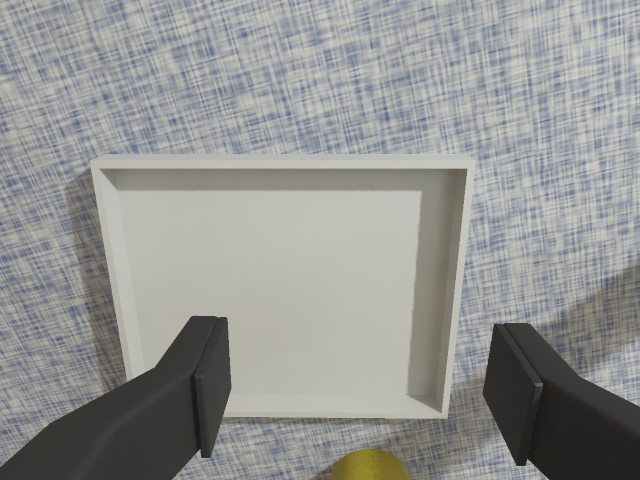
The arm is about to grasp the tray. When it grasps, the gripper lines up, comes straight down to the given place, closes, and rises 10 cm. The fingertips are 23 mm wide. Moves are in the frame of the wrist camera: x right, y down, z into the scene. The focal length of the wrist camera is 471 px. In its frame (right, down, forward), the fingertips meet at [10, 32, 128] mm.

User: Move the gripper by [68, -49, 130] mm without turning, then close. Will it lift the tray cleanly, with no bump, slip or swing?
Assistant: Yes
